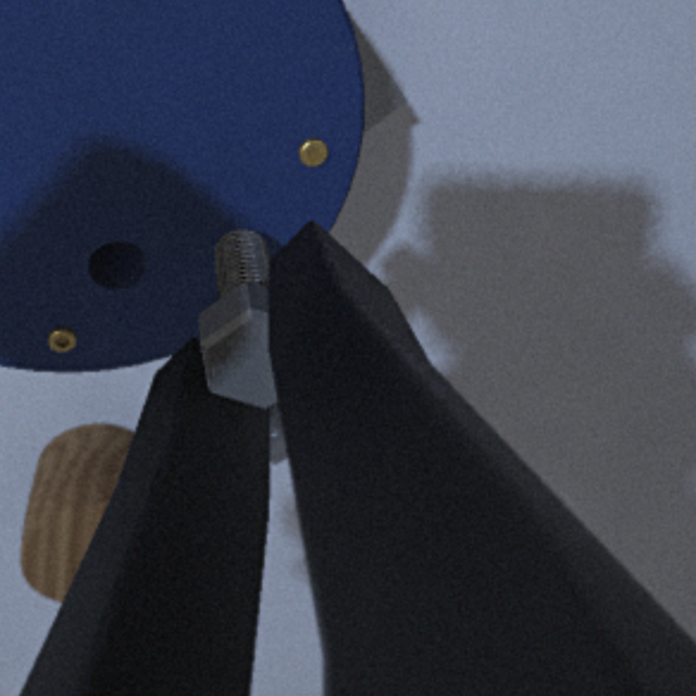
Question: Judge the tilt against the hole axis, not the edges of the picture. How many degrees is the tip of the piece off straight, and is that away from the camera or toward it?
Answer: 7°, away from the camera
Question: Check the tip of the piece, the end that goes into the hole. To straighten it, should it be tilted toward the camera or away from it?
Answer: Toward the camera
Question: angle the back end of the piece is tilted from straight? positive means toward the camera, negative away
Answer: +7°
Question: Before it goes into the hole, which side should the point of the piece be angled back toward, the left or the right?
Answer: It should be angled back toward the left.
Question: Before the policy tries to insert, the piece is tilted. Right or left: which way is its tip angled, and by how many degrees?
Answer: Right, 6 degrees
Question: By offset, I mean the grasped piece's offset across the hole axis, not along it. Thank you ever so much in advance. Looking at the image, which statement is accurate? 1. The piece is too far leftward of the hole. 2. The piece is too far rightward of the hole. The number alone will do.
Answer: 2
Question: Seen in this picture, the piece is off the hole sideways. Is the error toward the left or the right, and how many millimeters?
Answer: Toward the right, 18 mm
